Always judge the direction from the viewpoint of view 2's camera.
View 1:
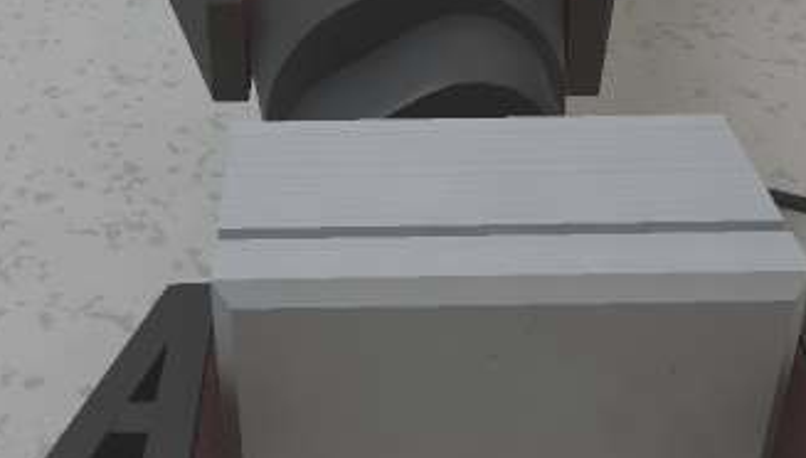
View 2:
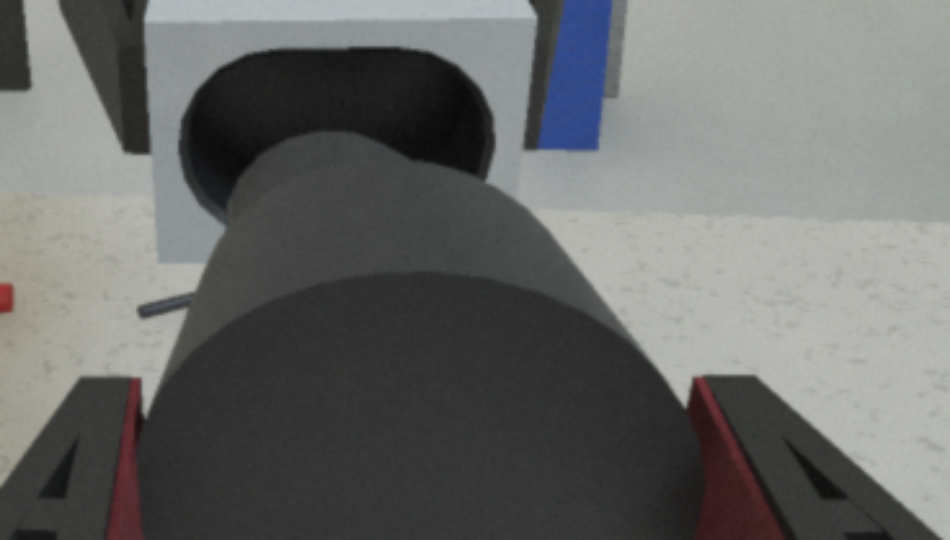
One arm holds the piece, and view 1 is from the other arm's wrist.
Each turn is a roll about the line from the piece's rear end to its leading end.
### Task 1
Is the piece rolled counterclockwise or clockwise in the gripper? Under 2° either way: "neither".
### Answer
Clockwise
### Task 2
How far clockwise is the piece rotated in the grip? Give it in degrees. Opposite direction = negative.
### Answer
+31
